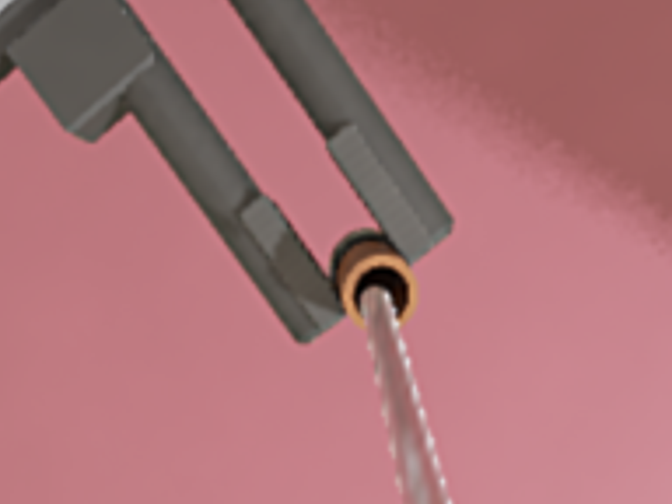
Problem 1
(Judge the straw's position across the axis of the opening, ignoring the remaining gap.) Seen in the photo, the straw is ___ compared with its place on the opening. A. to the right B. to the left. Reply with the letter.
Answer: B
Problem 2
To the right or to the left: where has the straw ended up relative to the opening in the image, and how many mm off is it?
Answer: To the left, 2 mm
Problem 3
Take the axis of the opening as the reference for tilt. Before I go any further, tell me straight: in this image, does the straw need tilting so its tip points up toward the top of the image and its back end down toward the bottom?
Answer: No
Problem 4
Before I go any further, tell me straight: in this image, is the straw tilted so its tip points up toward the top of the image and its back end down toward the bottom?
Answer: Yes
